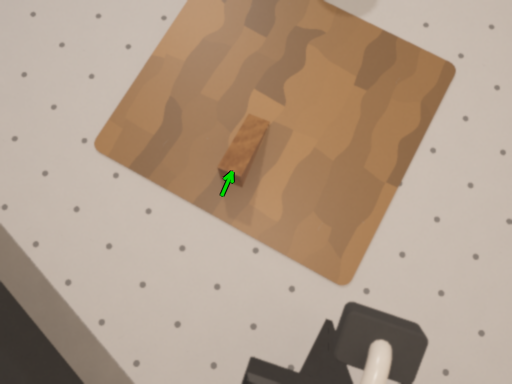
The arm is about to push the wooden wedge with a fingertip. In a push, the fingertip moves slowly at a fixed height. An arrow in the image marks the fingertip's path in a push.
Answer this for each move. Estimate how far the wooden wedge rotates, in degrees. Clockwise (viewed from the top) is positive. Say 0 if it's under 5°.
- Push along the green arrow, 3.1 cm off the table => 0
